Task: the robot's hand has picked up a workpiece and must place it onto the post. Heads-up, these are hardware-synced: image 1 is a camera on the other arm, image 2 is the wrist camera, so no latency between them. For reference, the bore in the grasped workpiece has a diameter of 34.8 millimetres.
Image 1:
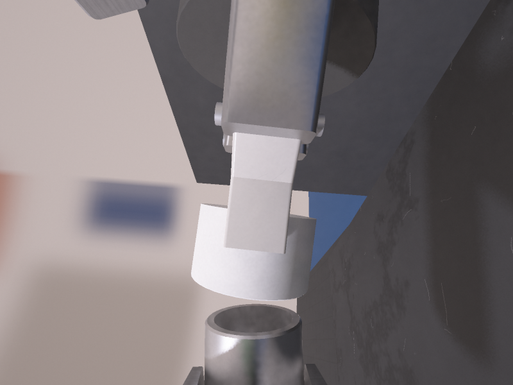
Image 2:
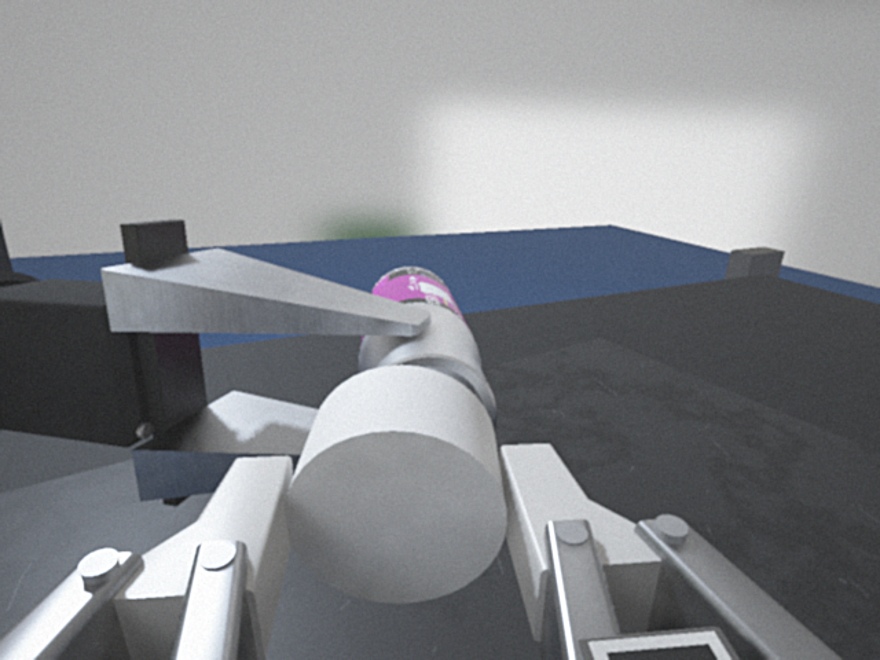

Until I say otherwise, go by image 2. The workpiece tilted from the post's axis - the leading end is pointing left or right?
right
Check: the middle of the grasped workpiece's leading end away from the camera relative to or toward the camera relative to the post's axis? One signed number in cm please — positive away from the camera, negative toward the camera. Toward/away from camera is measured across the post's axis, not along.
-0.2
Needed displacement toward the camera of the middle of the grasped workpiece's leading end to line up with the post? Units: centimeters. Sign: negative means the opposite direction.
-0.2
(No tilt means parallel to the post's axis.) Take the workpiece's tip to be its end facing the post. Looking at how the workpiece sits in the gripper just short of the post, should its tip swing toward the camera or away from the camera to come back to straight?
Its tip should swing 8.0° away from the camera.
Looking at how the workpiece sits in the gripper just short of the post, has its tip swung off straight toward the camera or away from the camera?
Its tip has swung 8.0° toward the camera.
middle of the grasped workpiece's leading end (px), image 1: [249, 278]
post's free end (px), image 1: [253, 317]
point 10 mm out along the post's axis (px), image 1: [253, 287]
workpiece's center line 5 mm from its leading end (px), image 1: [251, 263]
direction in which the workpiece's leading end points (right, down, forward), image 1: [-0.13, 0.99, -0.04]
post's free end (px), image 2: [428, 421]
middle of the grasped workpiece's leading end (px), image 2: [404, 445]
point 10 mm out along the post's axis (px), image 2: [431, 440]
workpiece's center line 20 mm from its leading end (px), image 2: [397, 512]
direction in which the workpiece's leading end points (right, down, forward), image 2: [-0.02, -0.41, 0.91]
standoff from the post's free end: 1.4 cm
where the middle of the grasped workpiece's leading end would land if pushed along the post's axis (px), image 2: [402, 417]
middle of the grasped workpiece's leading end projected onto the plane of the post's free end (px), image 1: [250, 323]
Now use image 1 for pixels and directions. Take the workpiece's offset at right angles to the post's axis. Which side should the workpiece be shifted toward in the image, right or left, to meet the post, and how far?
Right, 1 mm
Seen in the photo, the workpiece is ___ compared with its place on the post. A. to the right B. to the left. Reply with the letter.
B
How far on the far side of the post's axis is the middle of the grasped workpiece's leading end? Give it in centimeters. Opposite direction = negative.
-0.6
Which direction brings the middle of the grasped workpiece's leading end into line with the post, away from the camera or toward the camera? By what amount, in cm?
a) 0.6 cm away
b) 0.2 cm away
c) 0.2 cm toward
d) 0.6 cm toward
a
